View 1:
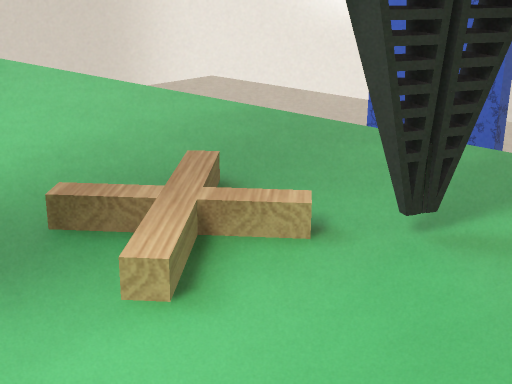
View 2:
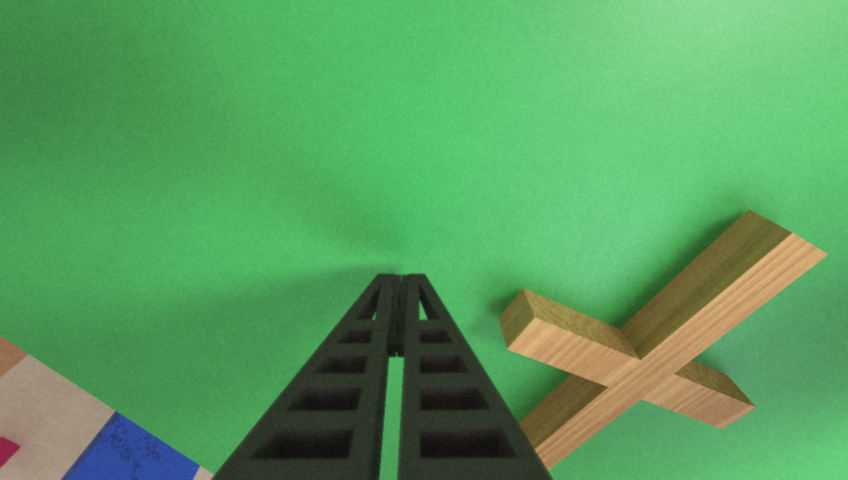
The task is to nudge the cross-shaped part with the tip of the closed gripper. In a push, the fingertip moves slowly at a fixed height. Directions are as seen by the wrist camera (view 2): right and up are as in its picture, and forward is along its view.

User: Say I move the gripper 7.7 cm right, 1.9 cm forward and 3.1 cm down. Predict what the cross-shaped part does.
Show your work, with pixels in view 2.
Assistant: The push goes from [401, 279] to [615, 358].
In view 2, it goes mostly right.
The center of mass is at [630, 363]. Projected to the push's height, it's at [633, 368].
The push's line passes through the center of mass.
Pushing right, through the center of mass, slides it with almost no turn.
Answer: It slides along with almost no turn.
